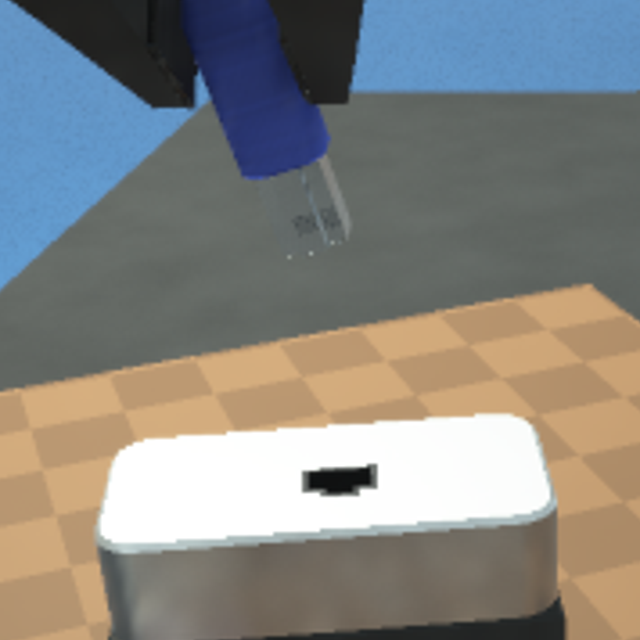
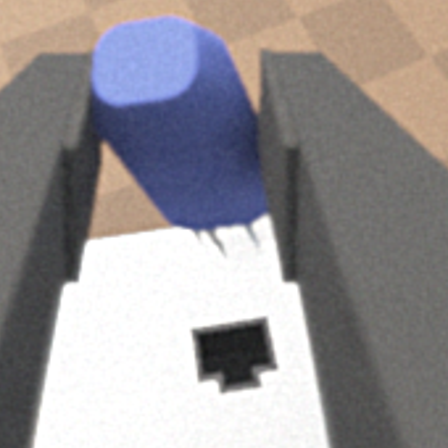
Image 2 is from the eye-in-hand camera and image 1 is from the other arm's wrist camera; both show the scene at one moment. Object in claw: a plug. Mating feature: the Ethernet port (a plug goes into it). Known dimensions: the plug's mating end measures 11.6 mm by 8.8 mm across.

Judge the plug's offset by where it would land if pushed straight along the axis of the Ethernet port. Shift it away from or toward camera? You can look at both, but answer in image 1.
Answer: Toward

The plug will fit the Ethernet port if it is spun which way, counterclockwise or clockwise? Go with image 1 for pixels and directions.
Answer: counterclockwise

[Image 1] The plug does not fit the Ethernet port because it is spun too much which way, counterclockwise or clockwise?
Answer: clockwise

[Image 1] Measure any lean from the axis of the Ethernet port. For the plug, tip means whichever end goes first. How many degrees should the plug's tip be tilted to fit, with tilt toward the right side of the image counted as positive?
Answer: -15°

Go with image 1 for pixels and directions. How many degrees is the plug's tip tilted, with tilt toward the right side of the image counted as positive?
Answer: 15°
